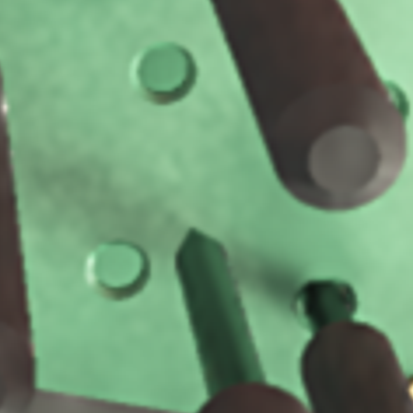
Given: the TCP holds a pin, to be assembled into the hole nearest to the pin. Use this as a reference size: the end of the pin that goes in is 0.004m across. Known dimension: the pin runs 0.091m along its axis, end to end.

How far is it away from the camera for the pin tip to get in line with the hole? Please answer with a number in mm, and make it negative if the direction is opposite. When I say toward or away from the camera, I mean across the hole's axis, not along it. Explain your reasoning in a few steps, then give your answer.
Tip at (192, 230), hole at (163, 73)
Gap along the axis ≈ 30.3 mm
Pushed straight in, it lands at (154, 93)
Its miss has a component of 17.4 px away from the camera
Scale that way ≈ 10.86 px/mm
Offset = 17.4 / 10.86 = 1.6 mm
Answer: -1.6
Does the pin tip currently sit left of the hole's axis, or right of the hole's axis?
left
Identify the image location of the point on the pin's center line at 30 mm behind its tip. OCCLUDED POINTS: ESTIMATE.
(242, 406)
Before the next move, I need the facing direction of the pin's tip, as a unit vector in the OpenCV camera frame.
[0.00, -0.31, 0.95]
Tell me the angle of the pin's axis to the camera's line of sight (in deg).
23°
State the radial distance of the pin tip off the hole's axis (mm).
2.0 mm
